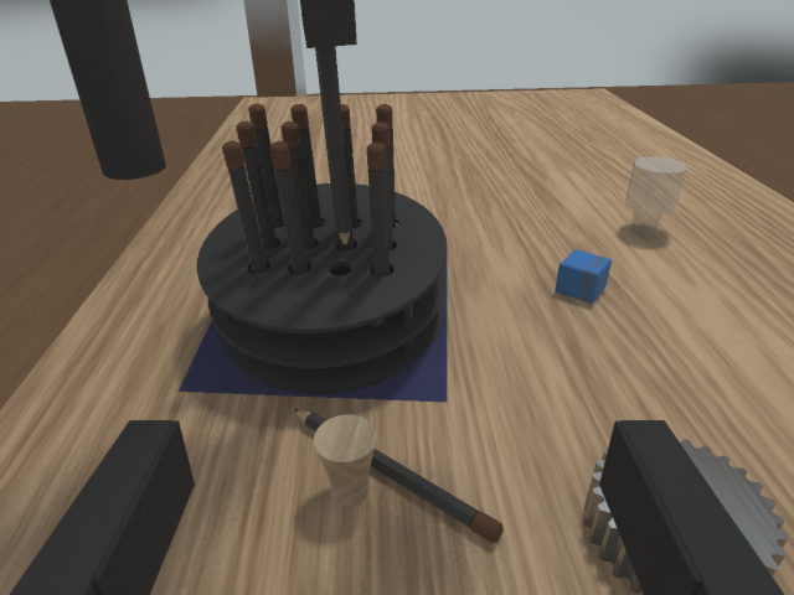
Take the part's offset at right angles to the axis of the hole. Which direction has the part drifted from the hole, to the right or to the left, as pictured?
It has drifted to the right.

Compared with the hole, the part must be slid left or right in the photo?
Left
